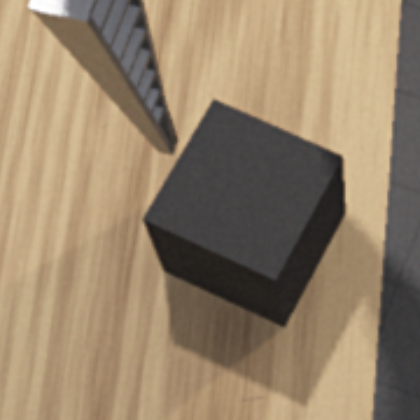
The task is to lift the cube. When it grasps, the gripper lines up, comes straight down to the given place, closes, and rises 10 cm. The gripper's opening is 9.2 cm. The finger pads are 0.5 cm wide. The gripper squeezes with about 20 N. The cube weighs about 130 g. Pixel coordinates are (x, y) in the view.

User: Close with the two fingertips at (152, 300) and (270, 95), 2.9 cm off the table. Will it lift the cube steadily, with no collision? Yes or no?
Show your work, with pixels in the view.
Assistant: Way in: clear.
The fingers overlap it by 2.3 cm from their tips.
Width at the pads: 5.2 cm
Once gripped, the pads press on it head-on.
Weight: about 130 g
Center of mass: (249, 215), 1.6 cm horizontally from the middle of where it's gripped
The pads can hold that.
Answer: Yes
